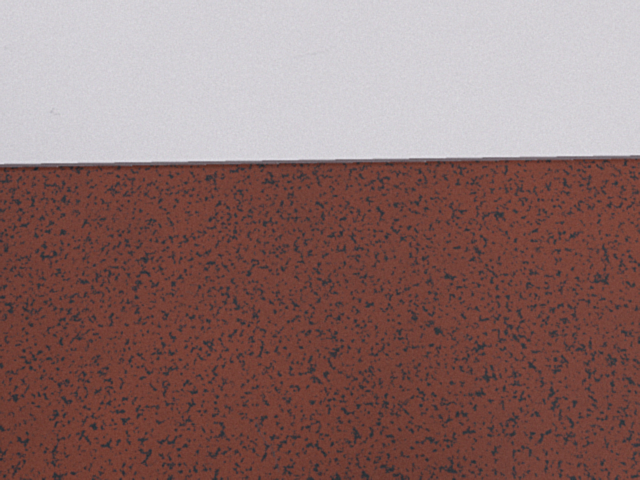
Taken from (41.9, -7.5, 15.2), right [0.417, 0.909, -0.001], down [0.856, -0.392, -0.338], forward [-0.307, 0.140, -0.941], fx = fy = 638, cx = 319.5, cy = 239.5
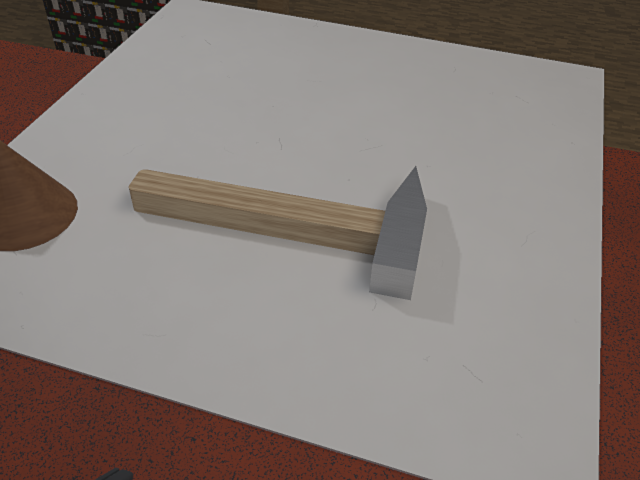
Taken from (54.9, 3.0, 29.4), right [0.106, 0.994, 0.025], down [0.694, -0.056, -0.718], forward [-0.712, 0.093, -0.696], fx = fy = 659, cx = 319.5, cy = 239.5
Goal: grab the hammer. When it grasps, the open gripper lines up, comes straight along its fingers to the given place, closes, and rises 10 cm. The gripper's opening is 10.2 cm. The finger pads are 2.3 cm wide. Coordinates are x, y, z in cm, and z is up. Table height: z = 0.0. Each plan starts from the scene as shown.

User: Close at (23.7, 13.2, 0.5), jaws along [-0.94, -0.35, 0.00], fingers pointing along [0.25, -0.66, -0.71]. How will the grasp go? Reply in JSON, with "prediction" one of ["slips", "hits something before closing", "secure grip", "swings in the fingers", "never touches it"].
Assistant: {"prediction": "hits something before closing"}

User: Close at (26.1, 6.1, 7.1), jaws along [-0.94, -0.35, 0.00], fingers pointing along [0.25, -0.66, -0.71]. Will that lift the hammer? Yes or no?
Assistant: No

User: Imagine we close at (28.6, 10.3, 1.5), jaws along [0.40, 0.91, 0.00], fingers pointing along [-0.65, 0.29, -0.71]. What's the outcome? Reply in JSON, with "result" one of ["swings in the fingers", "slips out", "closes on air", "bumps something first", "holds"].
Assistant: {"result": "holds"}

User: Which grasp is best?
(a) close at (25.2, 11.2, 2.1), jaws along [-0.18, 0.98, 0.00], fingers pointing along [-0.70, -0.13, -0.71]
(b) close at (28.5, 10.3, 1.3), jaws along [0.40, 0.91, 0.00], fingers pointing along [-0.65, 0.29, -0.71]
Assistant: (b)

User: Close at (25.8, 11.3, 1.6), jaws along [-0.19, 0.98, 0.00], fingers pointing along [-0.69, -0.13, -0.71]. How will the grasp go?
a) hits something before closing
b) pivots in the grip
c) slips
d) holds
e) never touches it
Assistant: c
